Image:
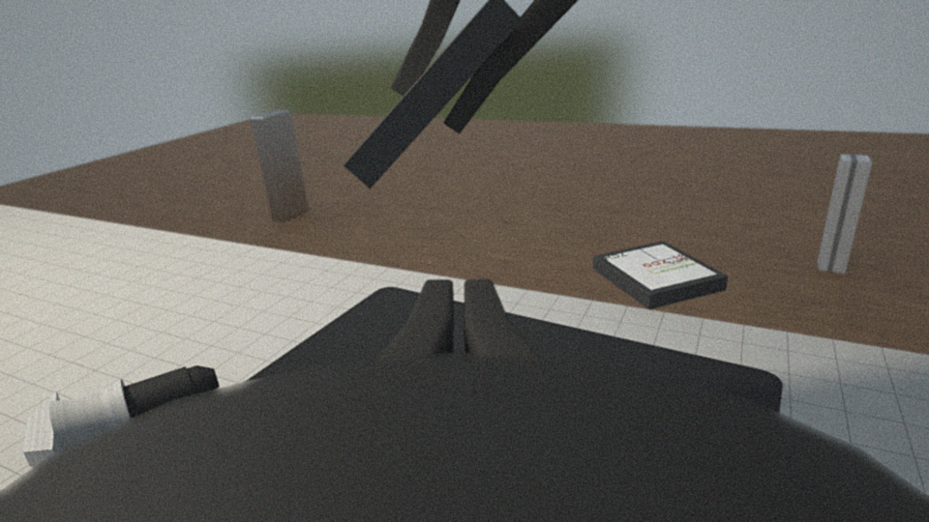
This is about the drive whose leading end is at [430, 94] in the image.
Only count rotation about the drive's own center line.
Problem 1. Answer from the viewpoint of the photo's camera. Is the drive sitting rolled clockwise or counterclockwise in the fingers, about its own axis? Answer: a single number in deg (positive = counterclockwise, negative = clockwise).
-10

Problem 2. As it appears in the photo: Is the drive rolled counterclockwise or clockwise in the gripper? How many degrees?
Clockwise, 10°

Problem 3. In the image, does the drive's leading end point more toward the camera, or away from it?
Toward

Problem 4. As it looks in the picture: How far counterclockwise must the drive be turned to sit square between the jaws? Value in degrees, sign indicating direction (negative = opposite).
10
